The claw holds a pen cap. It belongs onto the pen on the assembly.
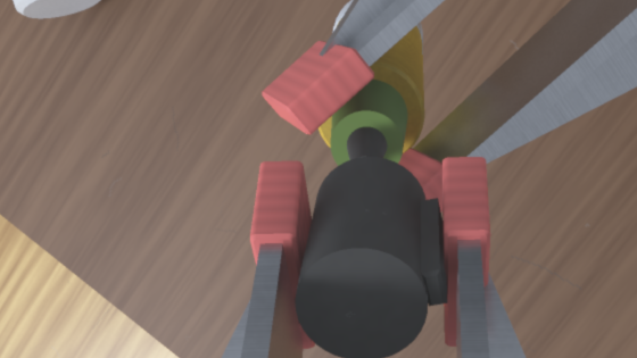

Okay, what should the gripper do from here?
Move the pen cap 1.7 mm left and 1.5 mm to the near side. Then guide it straight on.
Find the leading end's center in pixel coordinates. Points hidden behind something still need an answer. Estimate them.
(371, 207)
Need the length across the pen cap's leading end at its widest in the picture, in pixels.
111
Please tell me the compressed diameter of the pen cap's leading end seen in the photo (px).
100
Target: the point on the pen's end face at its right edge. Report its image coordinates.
(377, 169)
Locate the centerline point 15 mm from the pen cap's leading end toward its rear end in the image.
(366, 254)
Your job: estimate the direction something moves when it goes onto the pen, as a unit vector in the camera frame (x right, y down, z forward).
[0.01, -0.53, 0.85]
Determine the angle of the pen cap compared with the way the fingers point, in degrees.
20
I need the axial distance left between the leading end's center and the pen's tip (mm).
11.4
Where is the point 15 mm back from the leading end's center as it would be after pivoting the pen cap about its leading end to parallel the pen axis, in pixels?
(367, 253)
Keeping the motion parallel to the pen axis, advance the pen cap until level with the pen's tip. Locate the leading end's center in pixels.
(373, 177)
